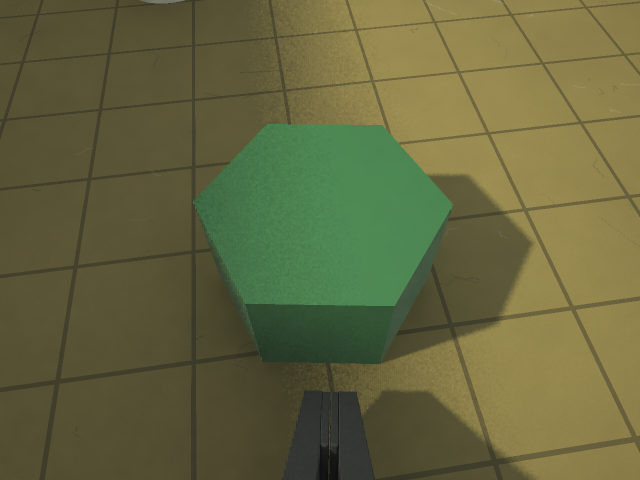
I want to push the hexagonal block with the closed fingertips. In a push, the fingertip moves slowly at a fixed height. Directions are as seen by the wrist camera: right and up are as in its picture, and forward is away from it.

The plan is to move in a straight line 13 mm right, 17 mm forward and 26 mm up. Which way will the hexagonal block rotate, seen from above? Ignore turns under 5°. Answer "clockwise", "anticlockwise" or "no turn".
anticlockwise

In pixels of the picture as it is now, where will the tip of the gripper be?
[373, 313]

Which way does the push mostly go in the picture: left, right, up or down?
up

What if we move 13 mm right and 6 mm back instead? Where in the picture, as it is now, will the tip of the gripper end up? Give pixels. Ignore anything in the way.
[386, 439]

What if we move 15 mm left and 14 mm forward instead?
[275, 410]
